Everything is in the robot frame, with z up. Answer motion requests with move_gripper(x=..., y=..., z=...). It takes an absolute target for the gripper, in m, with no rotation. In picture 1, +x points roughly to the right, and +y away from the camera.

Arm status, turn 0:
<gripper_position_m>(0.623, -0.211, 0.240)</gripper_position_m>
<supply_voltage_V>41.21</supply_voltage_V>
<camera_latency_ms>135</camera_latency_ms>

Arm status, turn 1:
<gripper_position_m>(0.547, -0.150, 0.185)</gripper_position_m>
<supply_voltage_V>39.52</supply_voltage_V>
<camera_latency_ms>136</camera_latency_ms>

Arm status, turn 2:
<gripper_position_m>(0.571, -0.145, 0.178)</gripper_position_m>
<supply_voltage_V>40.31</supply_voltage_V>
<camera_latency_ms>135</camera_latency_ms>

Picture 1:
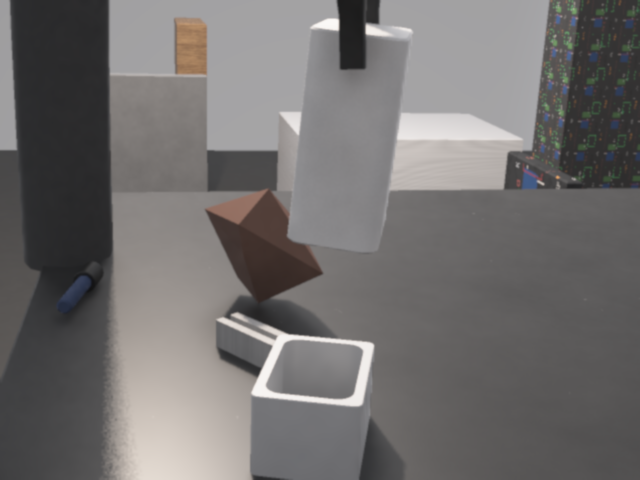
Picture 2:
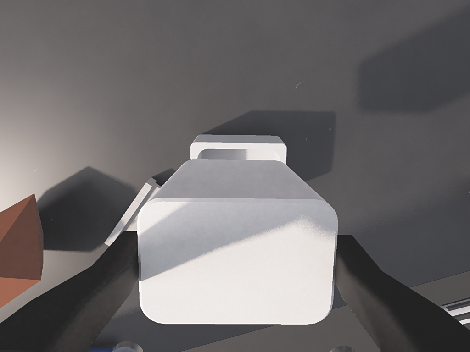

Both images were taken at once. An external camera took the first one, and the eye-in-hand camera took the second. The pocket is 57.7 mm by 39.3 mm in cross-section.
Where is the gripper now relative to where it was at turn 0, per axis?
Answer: (-0.052, 0.066, -0.062)

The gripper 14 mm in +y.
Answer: move_gripper(x=0.571, y=-0.131, z=0.178)
